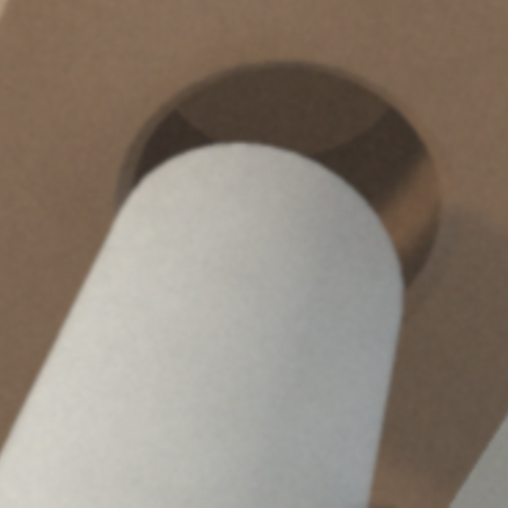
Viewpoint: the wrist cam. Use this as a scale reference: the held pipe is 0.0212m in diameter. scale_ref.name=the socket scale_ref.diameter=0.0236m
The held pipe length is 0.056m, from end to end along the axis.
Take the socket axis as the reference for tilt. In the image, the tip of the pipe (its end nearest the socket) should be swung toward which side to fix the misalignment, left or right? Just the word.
left
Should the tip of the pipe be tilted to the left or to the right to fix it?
The tip should be tilted to the left.
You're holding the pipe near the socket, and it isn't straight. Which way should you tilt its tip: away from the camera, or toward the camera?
toward
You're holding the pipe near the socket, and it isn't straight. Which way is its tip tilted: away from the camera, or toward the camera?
away
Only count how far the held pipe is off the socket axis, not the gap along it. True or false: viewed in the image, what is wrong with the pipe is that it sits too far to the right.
False
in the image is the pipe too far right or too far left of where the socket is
too far left
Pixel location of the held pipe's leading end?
[253, 280]
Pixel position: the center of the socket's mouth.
[285, 214]
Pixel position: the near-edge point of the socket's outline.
[284, 75]
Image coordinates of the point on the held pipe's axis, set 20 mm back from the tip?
[197, 449]
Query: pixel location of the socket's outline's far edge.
[287, 346]
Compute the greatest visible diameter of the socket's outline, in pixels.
312 px
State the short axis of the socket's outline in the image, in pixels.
270 px
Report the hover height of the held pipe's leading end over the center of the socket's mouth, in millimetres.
8.6 mm
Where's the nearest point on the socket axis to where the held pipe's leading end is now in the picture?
[287, 282]
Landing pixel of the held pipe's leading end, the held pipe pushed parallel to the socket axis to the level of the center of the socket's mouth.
[253, 213]
